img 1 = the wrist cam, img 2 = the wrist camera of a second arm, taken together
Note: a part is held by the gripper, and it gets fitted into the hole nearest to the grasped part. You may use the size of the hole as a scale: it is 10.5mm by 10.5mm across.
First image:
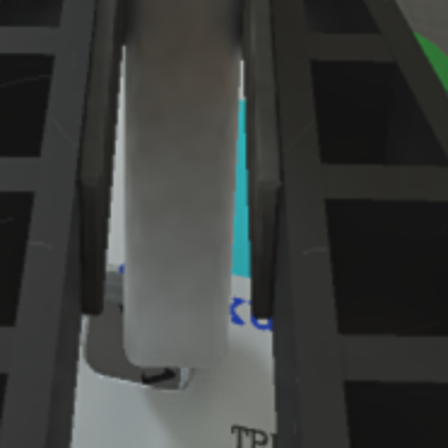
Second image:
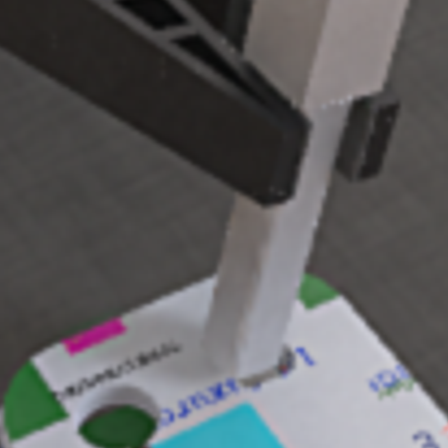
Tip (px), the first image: (177,314)
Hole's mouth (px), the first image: (141,325)
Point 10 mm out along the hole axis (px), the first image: (163,257)
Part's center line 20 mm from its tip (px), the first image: (180,170)
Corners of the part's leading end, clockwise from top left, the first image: (129,264), (226,266), (228,368), (123,366)
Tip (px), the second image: (239,353)
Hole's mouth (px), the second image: (254,355)
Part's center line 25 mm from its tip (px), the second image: (270,232)
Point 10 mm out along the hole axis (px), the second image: (256,314)
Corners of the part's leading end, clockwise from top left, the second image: (196,341), (246,325), (282,364), (231,382)
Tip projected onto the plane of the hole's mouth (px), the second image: (239,363)
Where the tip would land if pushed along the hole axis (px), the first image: (171,331)
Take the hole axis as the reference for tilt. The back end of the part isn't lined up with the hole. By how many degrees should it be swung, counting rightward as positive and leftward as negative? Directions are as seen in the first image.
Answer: +11°
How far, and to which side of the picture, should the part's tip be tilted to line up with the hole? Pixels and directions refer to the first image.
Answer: 11° to the left
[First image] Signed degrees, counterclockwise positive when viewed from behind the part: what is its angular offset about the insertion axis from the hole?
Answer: +3
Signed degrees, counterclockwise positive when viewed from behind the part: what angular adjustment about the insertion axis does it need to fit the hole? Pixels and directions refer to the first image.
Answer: -3
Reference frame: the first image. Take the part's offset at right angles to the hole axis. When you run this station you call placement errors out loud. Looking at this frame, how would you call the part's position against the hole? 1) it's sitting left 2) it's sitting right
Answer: 2
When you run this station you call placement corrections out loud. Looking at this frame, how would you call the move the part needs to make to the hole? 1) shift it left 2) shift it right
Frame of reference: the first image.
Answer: 1
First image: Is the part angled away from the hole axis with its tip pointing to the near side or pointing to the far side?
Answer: Far side
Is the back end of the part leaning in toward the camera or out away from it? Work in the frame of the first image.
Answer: toward
